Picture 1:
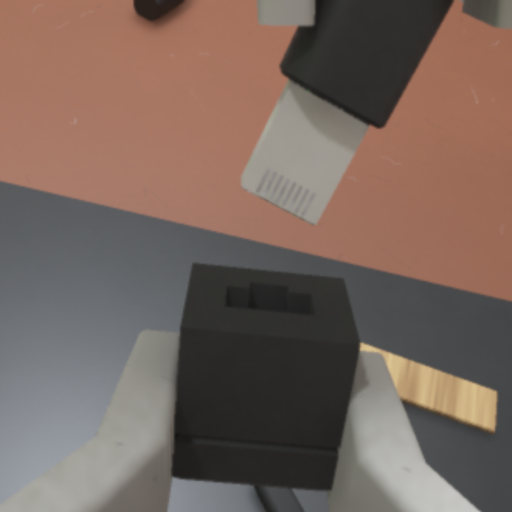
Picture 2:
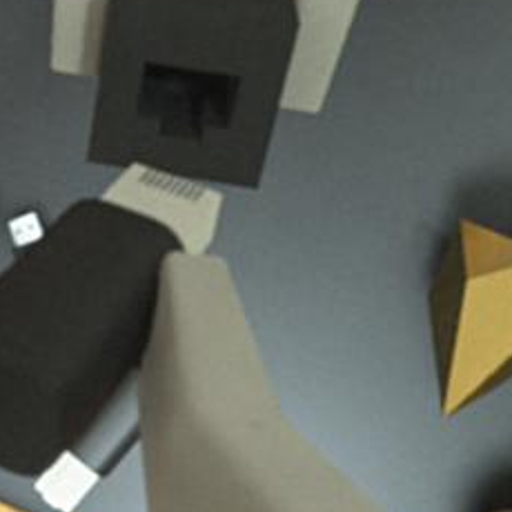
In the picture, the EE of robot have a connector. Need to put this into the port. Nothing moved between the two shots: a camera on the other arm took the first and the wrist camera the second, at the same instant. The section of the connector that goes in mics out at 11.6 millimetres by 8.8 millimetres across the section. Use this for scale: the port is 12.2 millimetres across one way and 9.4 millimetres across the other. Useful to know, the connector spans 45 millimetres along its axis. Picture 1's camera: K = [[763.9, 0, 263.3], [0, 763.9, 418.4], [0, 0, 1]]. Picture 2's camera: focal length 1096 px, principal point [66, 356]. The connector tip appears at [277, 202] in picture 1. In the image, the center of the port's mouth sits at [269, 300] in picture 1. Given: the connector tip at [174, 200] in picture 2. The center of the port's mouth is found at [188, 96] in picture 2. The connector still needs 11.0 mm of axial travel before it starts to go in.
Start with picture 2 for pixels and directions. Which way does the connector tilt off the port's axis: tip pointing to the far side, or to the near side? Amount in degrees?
1 degree to the near side
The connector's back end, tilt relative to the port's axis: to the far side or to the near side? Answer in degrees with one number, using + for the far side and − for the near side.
+1
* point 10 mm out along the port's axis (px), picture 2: [187, 129]
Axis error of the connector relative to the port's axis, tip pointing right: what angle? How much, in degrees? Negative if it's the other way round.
+21
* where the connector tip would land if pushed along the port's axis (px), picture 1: [268, 275]
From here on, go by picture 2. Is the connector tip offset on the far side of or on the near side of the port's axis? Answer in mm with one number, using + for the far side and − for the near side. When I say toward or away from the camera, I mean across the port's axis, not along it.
+9.0
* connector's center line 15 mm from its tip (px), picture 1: [329, 100]
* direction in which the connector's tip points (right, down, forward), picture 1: [-0.46, 0.79, 0.40]
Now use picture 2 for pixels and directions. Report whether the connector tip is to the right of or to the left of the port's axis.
left
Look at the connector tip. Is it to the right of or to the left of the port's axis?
left
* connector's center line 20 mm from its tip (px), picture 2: [104, 281]
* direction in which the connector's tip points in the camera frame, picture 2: [0.45, -0.54, 0.71]
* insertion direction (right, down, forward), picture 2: [0.10, -0.58, 0.81]
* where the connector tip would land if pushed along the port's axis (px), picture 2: [175, 161]
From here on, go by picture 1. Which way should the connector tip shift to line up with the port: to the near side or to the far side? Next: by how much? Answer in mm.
9.1 mm to the near side
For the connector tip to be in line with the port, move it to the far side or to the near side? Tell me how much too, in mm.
9.1 mm to the near side
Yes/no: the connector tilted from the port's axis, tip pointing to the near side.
yes
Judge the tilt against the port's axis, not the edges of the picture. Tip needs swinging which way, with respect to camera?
Away from the camera.
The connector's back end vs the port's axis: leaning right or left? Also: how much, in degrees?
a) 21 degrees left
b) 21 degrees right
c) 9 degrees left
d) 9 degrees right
b
